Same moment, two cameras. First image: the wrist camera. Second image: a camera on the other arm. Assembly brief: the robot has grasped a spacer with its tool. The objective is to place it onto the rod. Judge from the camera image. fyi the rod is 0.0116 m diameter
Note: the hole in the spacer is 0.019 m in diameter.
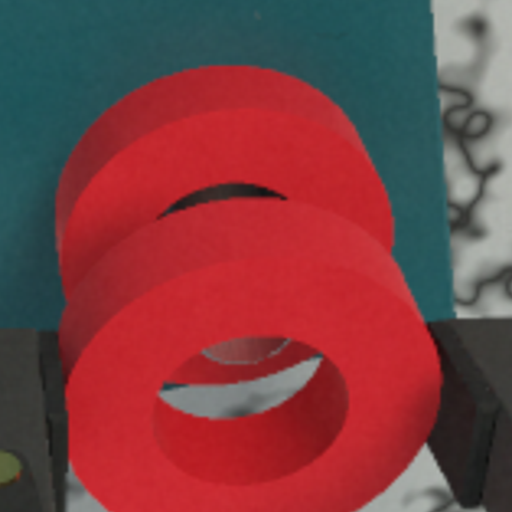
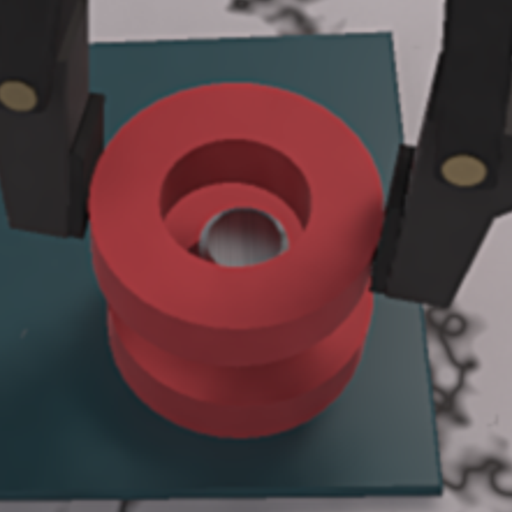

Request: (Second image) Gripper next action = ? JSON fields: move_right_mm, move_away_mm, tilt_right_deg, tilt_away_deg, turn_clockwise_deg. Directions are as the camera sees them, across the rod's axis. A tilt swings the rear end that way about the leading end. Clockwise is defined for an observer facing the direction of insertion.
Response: {"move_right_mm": 1.6, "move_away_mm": 1.6, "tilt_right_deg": 0, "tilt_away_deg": 0, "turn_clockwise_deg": 0}
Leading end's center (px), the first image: (232, 348)
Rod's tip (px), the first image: (245, 325)
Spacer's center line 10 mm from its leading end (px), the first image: (249, 412)
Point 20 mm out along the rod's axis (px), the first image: (284, 459)
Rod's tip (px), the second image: (244, 240)
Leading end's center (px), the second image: (231, 243)
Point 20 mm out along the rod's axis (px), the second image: (253, 152)
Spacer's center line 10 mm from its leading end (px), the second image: (235, 201)
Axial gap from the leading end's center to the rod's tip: 1.4 mm
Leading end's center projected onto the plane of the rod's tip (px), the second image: (230, 249)
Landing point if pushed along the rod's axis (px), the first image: (230, 339)
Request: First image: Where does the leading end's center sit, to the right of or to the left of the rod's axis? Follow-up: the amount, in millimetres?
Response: Left, 1.9 mm
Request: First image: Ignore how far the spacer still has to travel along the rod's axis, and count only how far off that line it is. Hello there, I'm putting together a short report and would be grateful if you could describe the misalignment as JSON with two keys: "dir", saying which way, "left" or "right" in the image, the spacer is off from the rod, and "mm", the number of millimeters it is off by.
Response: {"dir": "left", "mm": 1.9}
